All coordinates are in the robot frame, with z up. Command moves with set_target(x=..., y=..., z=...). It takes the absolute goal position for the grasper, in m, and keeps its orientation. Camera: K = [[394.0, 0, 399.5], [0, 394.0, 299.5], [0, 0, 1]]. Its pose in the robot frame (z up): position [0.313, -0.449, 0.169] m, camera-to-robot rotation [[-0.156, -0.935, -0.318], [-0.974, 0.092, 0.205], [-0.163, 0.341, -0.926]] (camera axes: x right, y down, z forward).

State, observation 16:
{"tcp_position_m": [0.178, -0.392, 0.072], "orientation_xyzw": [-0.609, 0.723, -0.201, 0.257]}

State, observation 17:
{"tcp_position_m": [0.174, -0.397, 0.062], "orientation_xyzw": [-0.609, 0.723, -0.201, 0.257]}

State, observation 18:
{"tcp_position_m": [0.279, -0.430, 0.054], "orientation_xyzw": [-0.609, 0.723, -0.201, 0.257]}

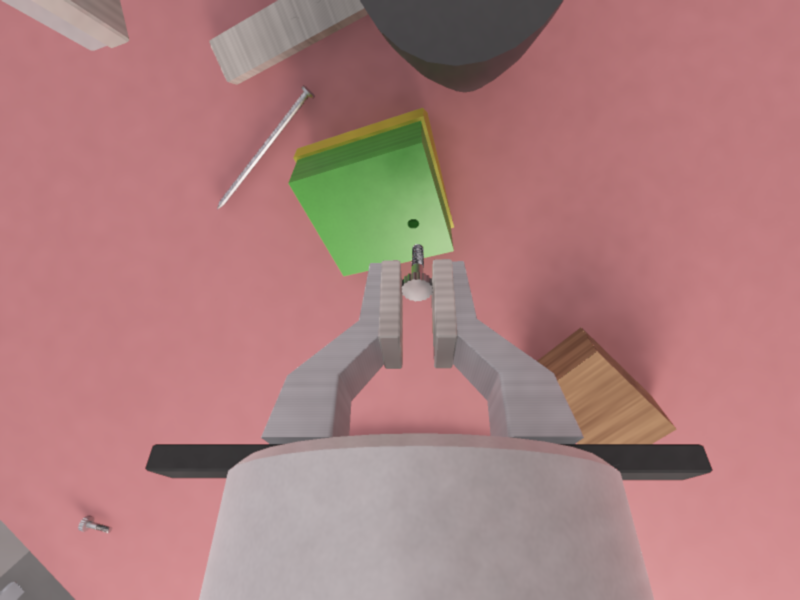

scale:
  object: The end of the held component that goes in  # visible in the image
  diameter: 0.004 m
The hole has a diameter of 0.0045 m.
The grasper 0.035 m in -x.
set_target(x=0.244, y=-0.430, z=0.054)

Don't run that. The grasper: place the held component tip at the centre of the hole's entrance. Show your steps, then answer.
Now at [0.279, -0.430, 0.054]
Move by [0.006, 0.003, -0.017]
x: 0.279 + 0.006 = 0.285
y: -0.430 + 0.003 = -0.427
z: 0.054 - 0.017 = 0.037
Answer: set_target(x=0.285, y=-0.427, z=0.037)
